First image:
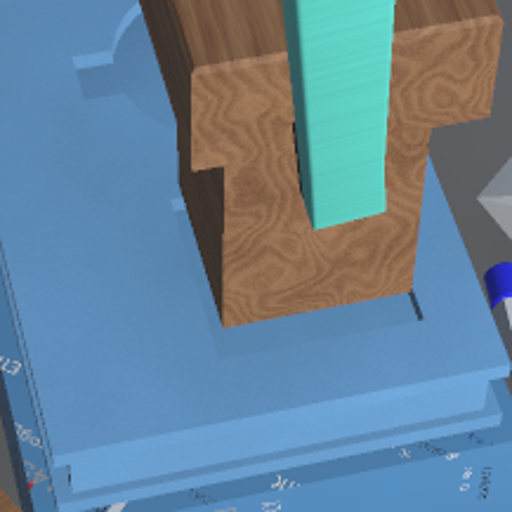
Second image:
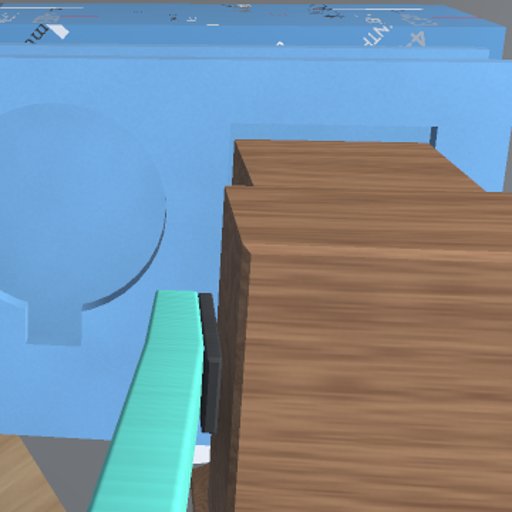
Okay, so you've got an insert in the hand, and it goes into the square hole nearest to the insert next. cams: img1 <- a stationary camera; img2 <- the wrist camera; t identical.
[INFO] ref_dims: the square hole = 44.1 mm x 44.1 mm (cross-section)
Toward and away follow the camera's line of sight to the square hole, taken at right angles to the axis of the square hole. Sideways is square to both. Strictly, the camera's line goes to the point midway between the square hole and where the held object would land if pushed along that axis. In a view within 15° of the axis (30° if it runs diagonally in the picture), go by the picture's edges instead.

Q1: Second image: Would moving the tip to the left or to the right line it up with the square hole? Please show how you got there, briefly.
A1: Tip at (321, 227), square hole at (324, 219)
Gap along the axis ≈ 4.6 mm
Pushed straight in, it lands at (317, 220)
Its miss has a component of 6.7 px to the left
Scale that way ≈ 4.57 px/mm
Offset = 6.7 / 4.57 = 1.5 mm
Answer: Right
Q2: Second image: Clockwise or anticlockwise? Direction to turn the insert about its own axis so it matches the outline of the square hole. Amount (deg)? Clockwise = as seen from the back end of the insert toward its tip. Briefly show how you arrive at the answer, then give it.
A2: Across its tip, its midline runs from (234, 224) to (410, 230)
Matched to the square hole, that would run from (234, 224) to (410, 230)
So it's rolled about 0°
Answer: 0°
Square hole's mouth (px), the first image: (294, 258)
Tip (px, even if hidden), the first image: (292, 239)
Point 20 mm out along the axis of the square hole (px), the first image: (297, 198)
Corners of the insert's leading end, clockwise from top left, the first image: (184, 188), (354, 157), (404, 291), (226, 326)
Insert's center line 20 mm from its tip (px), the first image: (295, 178)
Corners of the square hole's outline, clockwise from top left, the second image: (230, 123), (437, 126), (415, 313), (220, 305)
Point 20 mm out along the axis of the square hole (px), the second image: (343, 251)
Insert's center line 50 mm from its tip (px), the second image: (377, 326)
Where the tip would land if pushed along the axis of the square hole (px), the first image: (291, 252)
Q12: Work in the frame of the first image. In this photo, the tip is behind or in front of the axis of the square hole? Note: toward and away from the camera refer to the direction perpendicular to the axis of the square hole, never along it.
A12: Behind
